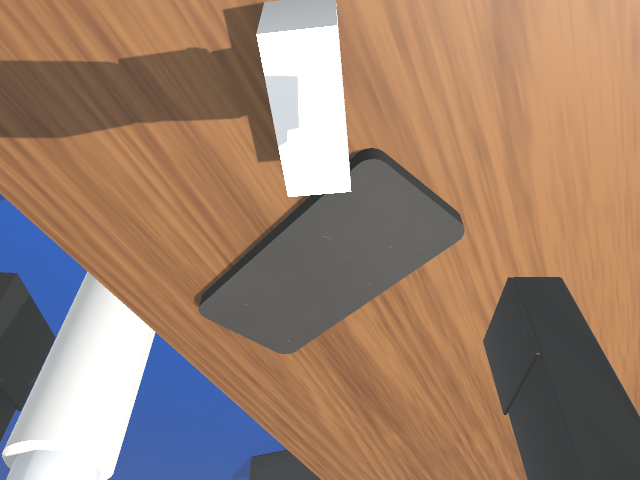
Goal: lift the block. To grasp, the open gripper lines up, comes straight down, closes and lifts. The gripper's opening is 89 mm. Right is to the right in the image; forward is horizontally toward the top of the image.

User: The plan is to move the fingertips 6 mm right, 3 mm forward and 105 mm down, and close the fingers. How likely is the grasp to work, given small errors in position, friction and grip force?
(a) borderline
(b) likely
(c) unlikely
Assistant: a

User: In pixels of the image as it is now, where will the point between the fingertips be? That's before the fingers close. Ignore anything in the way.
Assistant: (308, 62)
